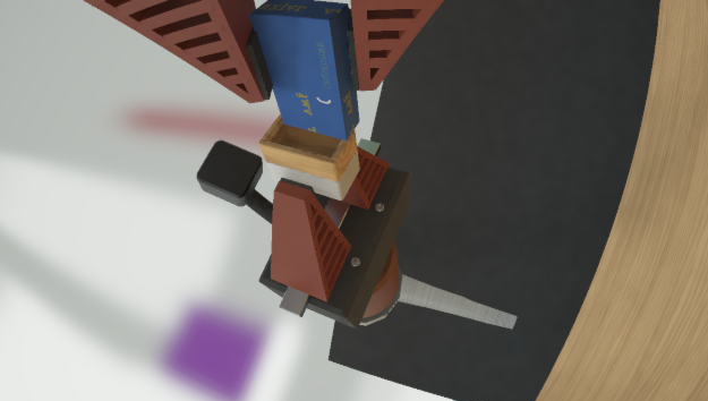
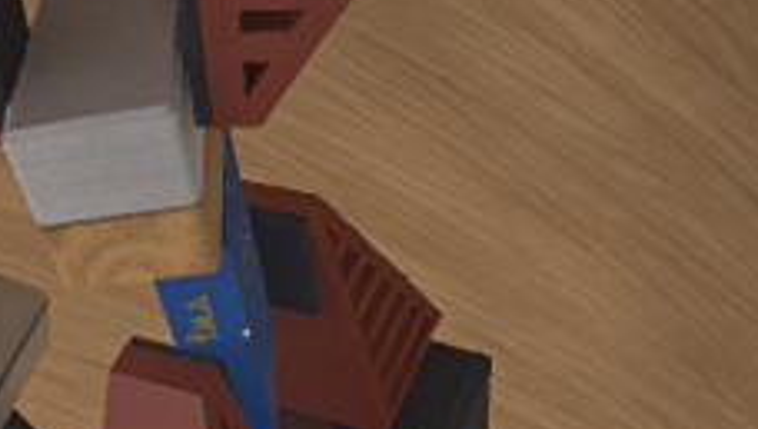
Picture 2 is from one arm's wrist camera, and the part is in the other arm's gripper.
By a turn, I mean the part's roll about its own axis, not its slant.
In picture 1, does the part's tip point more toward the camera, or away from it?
Away

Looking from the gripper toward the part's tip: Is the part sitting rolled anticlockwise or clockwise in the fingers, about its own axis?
Clockwise
